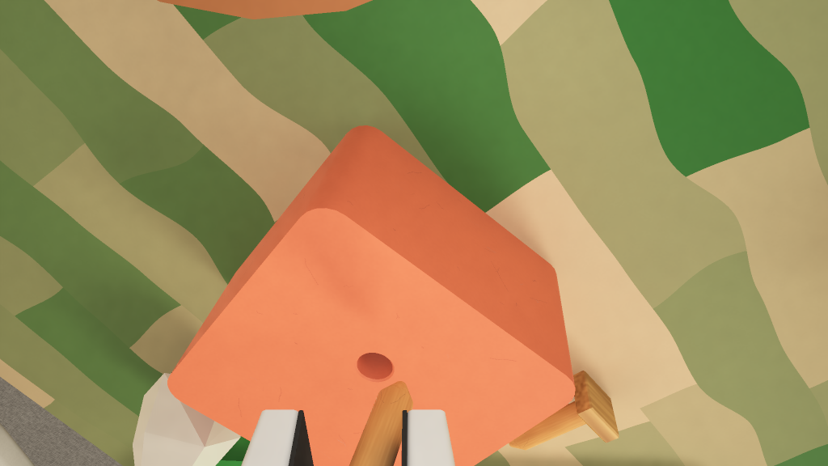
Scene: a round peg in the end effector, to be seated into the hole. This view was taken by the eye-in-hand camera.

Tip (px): [401, 384]
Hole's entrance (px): [374, 367]
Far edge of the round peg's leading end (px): [400, 388]
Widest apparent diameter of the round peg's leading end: 11 px
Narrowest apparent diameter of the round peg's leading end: 7 px
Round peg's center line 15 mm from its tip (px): [379, 442]
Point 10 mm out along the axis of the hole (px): [366, 401]
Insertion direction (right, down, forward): [0.11, -0.52, 0.84]
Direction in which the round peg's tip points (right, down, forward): [0.25, -0.51, 0.82]
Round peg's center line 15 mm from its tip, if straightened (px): [390, 444]
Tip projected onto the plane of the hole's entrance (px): [407, 351]
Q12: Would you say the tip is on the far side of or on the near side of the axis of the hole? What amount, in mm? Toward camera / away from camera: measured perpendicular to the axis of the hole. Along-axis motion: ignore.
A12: Near side, 7 mm
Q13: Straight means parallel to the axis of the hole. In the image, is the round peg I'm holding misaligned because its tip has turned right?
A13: Yes
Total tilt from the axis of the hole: 8°
